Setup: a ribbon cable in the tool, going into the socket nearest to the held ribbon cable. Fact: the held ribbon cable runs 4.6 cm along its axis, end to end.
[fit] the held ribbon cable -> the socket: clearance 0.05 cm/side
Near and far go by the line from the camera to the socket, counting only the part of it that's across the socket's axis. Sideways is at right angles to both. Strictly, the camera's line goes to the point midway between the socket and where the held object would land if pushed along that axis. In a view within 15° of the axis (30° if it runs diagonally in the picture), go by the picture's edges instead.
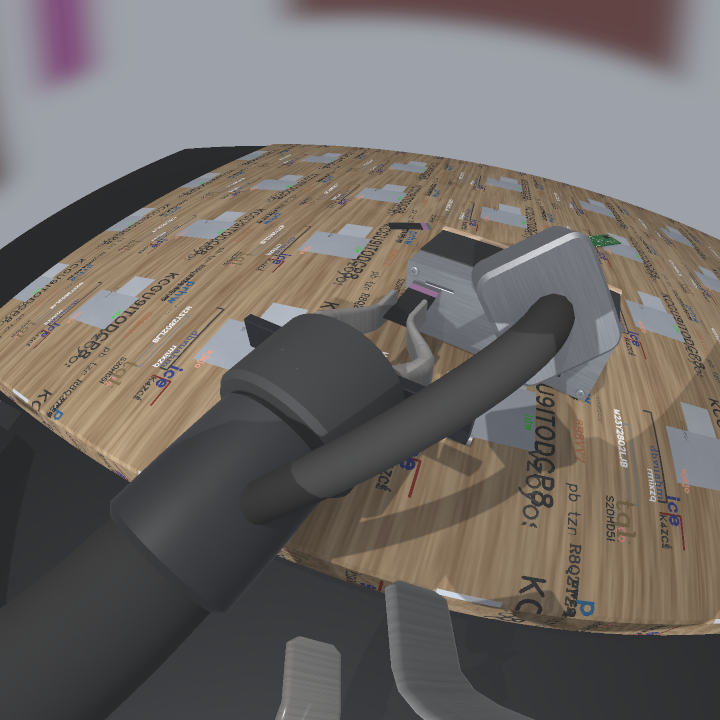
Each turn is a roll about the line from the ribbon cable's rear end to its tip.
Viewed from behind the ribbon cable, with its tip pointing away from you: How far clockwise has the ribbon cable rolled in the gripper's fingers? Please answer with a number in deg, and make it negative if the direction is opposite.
7

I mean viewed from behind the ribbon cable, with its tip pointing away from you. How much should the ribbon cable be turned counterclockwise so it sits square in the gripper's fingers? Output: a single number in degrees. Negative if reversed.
7
